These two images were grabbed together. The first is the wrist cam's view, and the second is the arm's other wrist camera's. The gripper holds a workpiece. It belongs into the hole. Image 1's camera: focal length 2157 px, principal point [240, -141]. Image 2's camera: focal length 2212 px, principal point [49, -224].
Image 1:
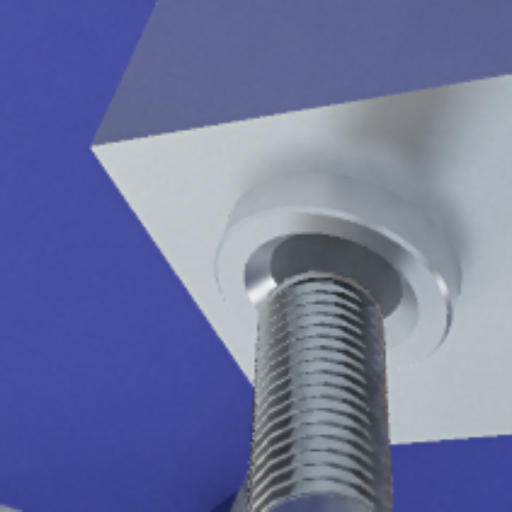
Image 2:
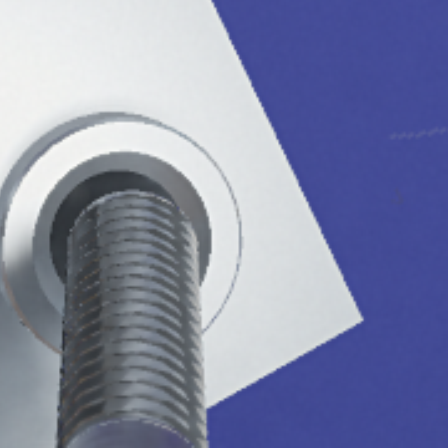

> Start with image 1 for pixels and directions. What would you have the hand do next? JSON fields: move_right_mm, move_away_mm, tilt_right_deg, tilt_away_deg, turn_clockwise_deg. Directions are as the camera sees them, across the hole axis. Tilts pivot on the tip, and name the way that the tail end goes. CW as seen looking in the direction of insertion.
{"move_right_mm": 0.0, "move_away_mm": -0.3, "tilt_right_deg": -9, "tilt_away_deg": 23, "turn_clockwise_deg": 0}
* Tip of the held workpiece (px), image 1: [320, 324]
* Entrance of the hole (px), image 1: [330, 295]
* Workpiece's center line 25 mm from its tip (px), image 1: [319, 482]
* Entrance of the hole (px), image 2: [122, 243]
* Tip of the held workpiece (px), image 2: [132, 246]
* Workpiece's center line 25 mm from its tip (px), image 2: [131, 408]
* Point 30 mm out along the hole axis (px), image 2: [213, 305]
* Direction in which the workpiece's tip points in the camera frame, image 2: [0.04, -0.31, 0.95]
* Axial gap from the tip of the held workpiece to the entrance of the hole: 0.33 cm
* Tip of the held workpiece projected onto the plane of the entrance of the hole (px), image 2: [124, 240]
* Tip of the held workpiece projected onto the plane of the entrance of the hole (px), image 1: [329, 297]

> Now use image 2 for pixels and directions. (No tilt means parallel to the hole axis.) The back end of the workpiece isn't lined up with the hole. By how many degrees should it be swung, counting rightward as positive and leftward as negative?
+13°

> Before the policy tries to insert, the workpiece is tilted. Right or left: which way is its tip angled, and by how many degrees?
Right, 13 degrees
